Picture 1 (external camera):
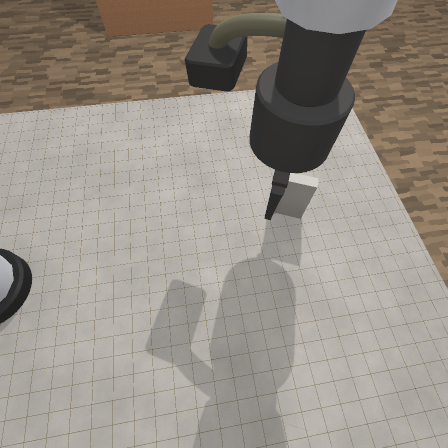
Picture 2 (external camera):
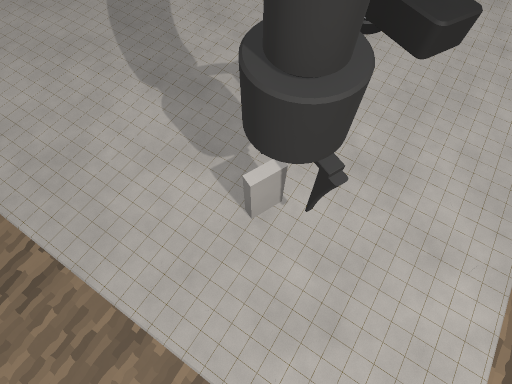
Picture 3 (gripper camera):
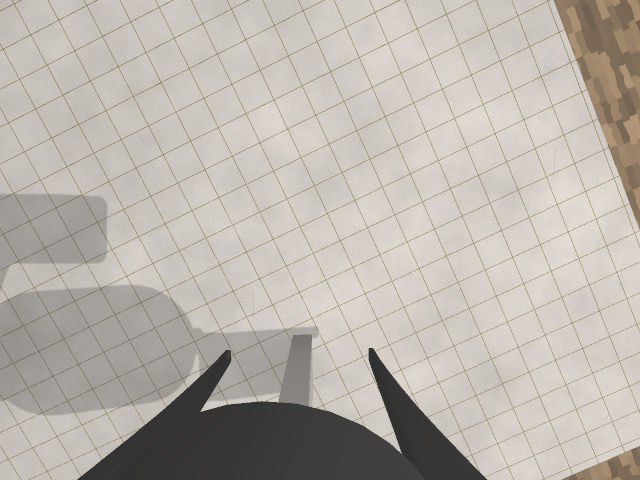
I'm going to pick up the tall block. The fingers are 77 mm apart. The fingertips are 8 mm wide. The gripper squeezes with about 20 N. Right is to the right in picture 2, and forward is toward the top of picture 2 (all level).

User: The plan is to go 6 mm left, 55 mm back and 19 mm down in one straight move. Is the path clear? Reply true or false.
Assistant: false
